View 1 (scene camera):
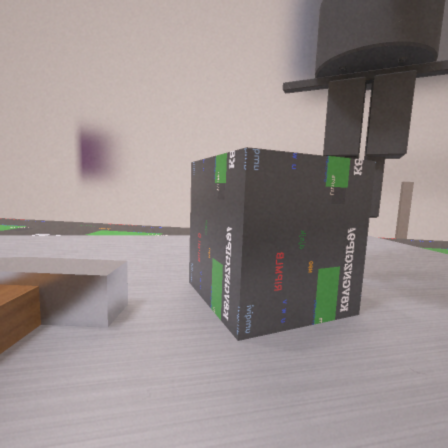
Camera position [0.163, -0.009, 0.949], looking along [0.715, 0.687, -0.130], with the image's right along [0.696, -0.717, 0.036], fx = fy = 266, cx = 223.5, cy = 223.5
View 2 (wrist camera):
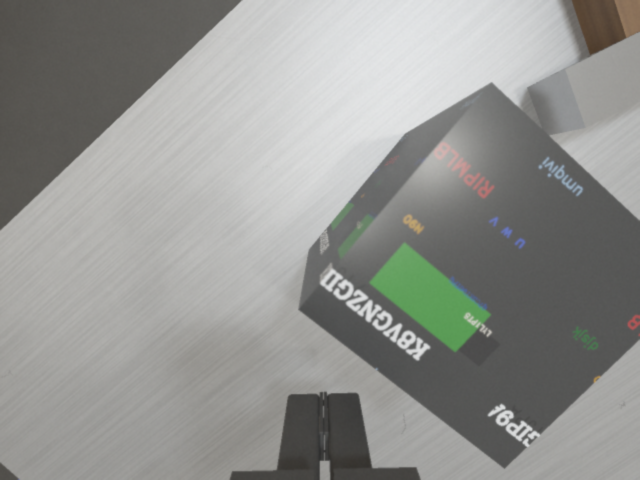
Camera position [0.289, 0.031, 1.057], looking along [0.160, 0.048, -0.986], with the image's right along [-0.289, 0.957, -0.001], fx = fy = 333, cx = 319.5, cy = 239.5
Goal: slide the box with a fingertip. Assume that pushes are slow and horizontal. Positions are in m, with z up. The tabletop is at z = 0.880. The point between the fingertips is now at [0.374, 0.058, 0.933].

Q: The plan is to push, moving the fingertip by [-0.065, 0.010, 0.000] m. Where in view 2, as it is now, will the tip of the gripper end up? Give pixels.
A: [398, 263]

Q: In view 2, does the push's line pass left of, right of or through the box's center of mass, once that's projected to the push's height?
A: Left of it

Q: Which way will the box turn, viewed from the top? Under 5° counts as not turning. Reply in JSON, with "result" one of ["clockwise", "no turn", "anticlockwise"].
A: {"result": "clockwise"}

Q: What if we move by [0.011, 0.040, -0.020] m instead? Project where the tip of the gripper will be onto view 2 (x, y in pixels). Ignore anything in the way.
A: [395, 418]

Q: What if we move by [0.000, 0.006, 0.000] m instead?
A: [337, 408]

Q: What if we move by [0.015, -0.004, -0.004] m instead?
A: [303, 426]

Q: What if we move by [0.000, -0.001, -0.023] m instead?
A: [321, 371]
